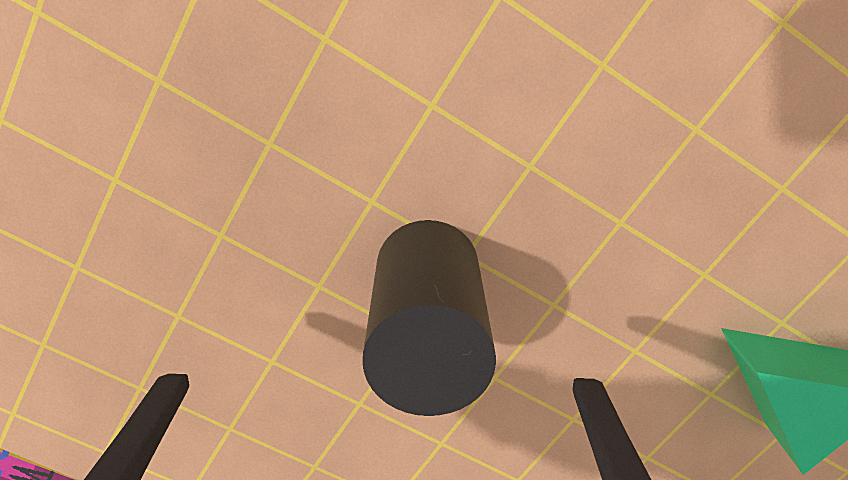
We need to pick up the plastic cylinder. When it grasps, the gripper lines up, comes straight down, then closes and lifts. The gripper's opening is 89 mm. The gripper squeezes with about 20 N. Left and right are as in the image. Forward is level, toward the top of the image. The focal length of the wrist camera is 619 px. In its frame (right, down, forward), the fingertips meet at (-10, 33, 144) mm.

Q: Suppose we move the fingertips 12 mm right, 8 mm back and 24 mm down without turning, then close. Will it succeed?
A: No
